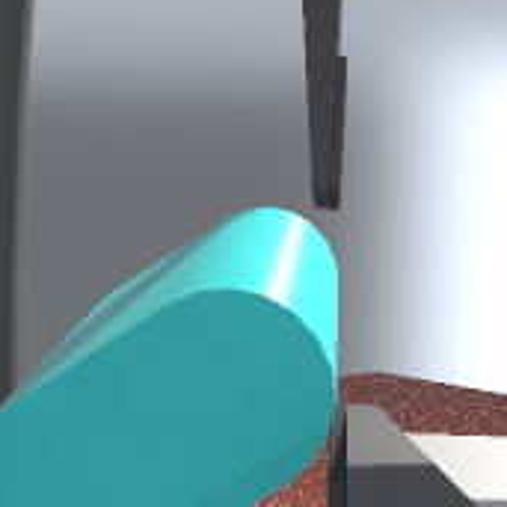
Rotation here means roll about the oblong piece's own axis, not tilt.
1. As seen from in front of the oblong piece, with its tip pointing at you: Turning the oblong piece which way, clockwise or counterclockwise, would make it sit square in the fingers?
Counterclockwise
